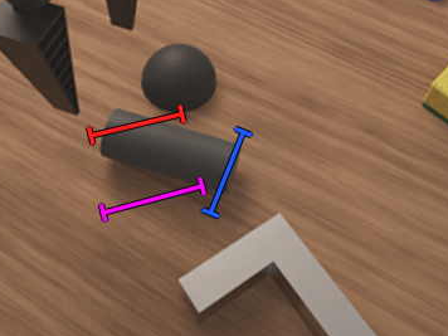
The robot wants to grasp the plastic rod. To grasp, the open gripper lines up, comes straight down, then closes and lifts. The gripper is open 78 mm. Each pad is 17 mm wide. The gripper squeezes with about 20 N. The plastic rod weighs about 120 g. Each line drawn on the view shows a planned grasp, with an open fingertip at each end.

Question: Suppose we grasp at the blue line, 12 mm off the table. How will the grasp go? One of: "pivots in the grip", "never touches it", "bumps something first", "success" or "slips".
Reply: success
